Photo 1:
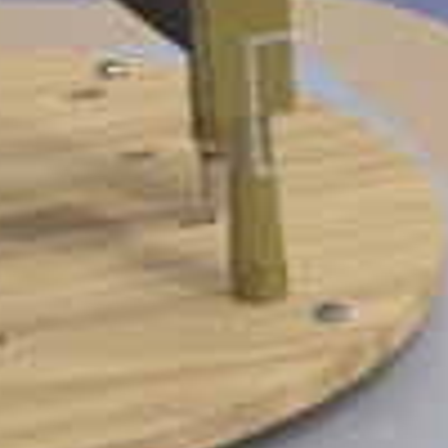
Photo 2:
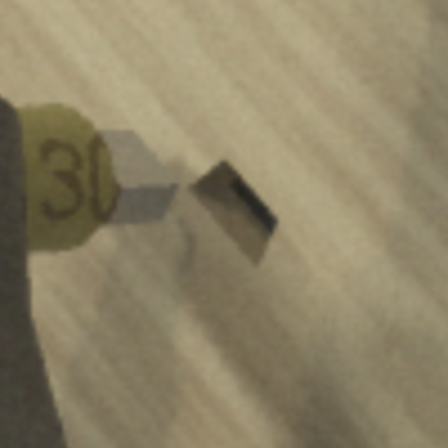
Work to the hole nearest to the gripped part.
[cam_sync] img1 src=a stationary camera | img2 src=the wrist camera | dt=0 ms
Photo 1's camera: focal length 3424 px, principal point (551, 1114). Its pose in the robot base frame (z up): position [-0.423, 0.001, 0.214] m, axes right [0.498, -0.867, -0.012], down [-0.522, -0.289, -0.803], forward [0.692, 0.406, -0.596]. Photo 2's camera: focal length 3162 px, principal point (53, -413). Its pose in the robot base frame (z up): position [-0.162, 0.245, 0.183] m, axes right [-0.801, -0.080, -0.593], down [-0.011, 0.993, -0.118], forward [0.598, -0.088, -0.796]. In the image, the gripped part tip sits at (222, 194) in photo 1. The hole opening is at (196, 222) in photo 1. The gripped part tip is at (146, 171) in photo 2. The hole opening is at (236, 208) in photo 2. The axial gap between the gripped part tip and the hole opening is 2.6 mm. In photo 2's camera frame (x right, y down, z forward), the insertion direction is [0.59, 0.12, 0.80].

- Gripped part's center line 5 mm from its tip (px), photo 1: (220, 158)
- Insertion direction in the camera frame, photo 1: [0.01, 0.80, 0.60]
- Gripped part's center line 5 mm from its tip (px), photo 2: (90, 175)
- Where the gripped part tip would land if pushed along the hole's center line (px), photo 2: (173, 170)
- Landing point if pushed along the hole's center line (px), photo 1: (224, 213)
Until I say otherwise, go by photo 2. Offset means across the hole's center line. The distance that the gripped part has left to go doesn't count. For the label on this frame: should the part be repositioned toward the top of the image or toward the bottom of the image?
Bottom
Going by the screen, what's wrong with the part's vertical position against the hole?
It's high
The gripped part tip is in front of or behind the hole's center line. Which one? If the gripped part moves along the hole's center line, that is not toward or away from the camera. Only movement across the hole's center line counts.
Behind
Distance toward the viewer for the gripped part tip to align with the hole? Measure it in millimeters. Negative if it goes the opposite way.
3.9
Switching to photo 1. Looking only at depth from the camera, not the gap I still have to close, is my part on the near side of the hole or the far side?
It's on the far side.
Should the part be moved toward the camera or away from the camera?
toward the camera
